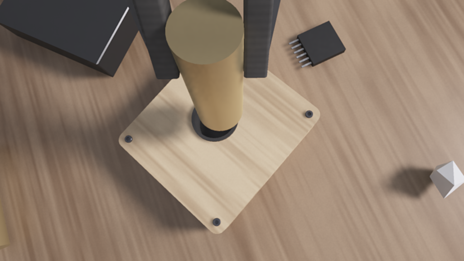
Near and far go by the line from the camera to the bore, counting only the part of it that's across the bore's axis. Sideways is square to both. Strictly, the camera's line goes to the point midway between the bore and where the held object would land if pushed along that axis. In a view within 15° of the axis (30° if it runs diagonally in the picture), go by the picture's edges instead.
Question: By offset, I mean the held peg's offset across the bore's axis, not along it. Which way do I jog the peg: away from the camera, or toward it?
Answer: away

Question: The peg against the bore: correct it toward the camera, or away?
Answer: away

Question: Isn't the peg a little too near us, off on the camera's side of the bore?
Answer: Yes

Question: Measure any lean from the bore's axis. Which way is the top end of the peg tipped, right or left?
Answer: It's tipped right.

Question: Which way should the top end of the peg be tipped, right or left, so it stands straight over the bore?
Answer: It should be tipped left.

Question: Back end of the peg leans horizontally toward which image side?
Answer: Right

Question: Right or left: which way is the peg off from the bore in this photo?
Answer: It's off to the right.

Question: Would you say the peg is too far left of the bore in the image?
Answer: No

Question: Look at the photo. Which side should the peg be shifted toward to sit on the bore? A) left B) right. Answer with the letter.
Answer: A

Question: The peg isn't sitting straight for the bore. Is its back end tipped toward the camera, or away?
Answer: Away

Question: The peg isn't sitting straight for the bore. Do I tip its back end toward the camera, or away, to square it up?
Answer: Toward
